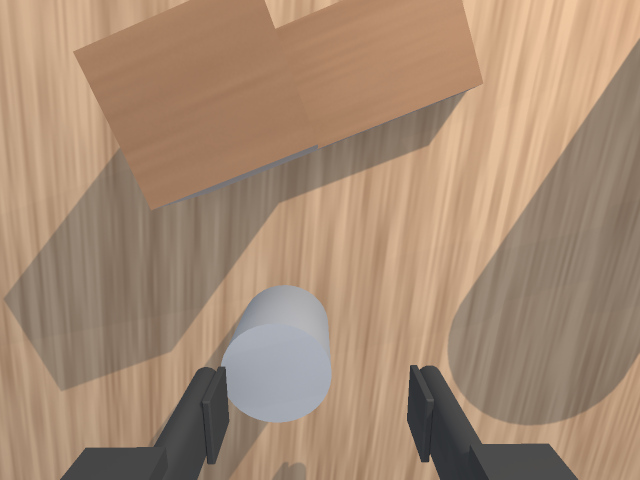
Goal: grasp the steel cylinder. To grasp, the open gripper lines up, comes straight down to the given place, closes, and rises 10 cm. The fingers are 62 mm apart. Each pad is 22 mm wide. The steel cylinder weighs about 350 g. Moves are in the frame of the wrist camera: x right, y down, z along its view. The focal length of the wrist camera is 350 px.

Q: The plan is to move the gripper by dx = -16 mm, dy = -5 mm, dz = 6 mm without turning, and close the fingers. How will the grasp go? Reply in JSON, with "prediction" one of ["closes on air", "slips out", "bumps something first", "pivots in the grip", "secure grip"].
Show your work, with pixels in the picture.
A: Open fingertips: [188, 373] and [359, 371]
Their height above the table: 34 mm
Way in: clear.
The fingers overlap it by 4 mm from their tips.
Width at the pads: 38 mm
Once gripped, the pads press on it head-on.
Weight: about 350 g
Center of mass: [281, 346], 1 mm horizontally from the middle of where it's gripped
The pads can hold that.
Answer: {"prediction": "secure grip"}

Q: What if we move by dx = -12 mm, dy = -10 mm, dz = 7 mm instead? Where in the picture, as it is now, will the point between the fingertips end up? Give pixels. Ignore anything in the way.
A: [284, 357]

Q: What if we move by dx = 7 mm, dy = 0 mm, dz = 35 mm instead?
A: [335, 359]

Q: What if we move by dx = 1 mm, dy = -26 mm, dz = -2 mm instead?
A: [321, 319]

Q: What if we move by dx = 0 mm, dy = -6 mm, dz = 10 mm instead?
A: [318, 365]

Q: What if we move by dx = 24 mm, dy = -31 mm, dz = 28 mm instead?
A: [374, 291]

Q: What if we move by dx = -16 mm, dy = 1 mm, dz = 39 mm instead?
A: [283, 357]
